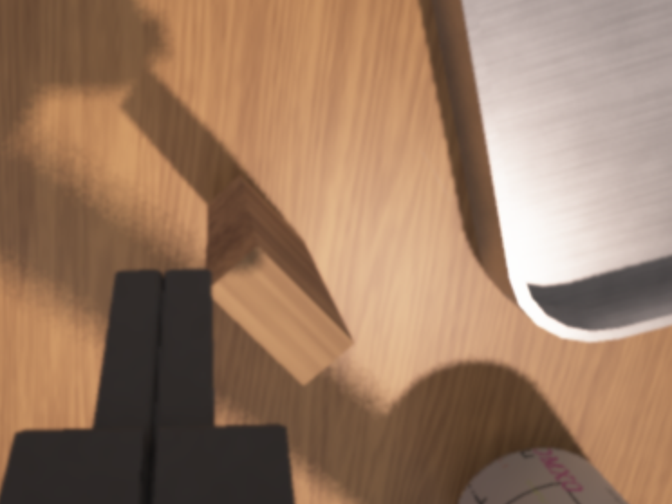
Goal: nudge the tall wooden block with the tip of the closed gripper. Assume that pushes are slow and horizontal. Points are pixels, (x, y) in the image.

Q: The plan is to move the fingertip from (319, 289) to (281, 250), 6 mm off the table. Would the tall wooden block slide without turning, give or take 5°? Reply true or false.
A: true
